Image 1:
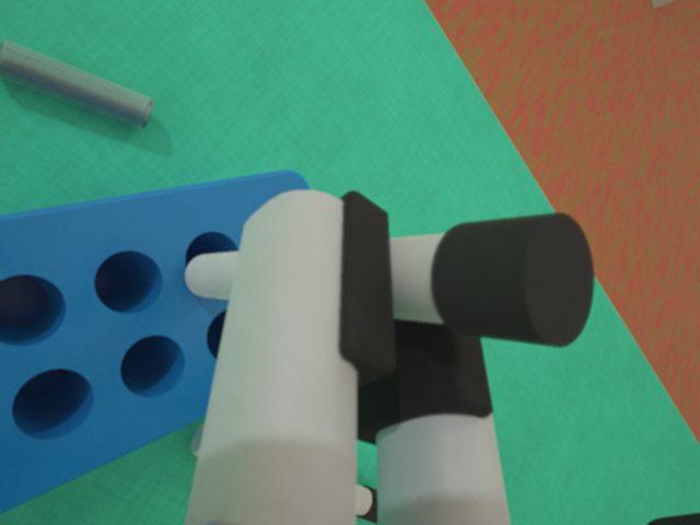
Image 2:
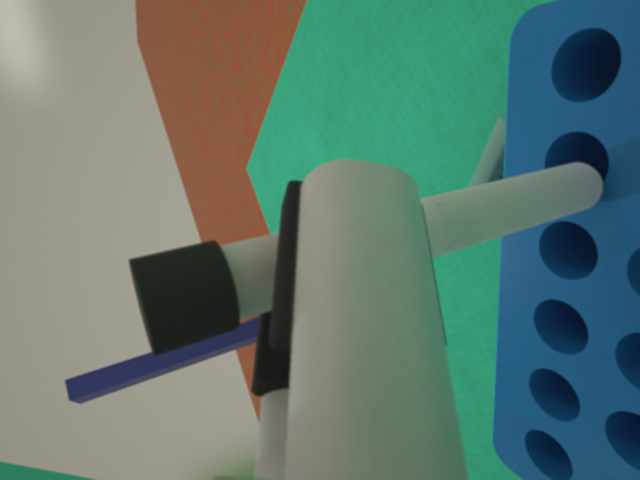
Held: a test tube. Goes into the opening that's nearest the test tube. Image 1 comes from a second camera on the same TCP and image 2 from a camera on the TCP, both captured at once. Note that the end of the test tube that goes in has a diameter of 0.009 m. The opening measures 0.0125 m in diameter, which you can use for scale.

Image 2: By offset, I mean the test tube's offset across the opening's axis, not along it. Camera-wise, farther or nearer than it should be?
Nearer
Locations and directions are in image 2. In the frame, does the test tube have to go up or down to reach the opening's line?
It has to go up in the frame.
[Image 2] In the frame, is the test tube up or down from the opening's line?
It's down from the line in the frame.
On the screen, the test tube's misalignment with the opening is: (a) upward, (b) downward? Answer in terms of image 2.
(b) downward
